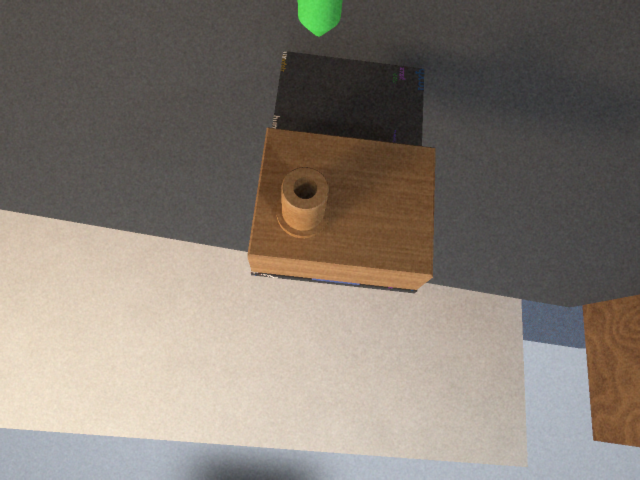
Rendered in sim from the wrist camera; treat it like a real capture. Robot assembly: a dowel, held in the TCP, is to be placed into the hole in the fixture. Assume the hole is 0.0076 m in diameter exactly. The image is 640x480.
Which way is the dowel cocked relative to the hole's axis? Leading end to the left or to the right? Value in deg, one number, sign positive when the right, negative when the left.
2
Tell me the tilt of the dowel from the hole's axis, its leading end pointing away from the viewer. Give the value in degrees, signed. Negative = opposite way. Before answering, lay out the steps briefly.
If it were straight, the dowel would be seen about 42° from end-on
It's seen about 41° from end-on
Its rear end leans 42 - 41 = 1° toward the viewer, so its leading end points away from the viewer
Answer: 1
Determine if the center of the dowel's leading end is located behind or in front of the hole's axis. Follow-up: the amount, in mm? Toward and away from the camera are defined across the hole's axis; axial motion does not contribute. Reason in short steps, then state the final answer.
Leading end at [318, 32], hole at [305, 188]
Gap along the axis ≈ 68.2 mm
Pushed straight in, it lands at [304, 189]
Its miss has a component of 1.7 px toward the viewer
Scale that way ≈ 2.9 px/mm
Offset = 1.7 / 2.9 = 0.6 mm
Answer: 0.6 mm in front
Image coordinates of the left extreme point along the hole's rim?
[293, 186]
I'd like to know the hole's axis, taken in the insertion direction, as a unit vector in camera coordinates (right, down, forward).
[-0.06, 0.31, 0.95]
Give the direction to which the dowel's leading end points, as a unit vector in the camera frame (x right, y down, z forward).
[-0.03, 0.29, 0.96]
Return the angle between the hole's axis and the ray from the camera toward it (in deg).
24
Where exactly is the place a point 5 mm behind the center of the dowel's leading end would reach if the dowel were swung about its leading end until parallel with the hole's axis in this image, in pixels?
[320, 10]
